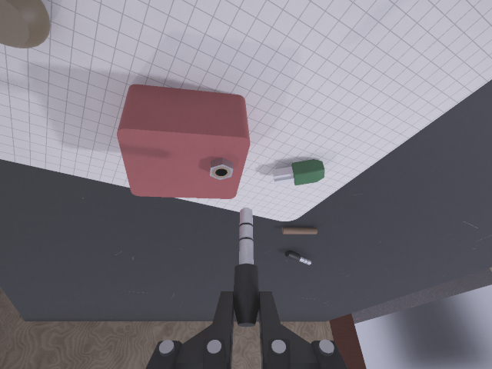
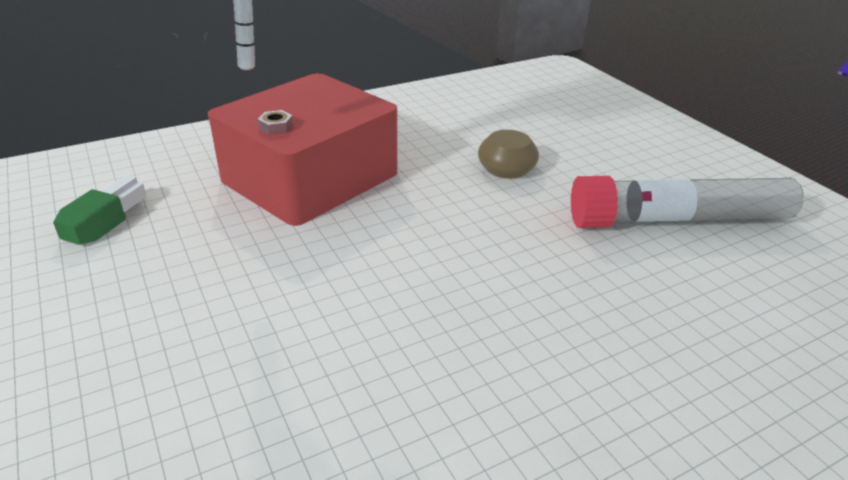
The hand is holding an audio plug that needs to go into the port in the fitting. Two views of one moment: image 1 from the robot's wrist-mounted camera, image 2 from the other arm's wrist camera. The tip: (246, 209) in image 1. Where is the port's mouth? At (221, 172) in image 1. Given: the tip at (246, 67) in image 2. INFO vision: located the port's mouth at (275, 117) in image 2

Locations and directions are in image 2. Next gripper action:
Tilt the audio plug's tail end 5° left, pivoting on its tip. Shift the audio plug 8 mm right and 8 mm away from the camera. Then guide it straight in.
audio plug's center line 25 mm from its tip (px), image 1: (246, 257)
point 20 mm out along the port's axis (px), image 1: (222, 203)
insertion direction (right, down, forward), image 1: [-0.08, -0.81, 0.58]
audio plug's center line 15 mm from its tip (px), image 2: (244, 27)
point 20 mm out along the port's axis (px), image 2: (269, 70)
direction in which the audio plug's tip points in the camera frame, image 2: [-0.10, 0.83, 0.55]
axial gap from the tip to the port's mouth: 25 mm
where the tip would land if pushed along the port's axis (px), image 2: (255, 127)
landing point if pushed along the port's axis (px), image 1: (242, 170)
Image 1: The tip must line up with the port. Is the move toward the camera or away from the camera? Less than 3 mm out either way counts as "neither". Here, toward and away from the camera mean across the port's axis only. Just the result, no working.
neither
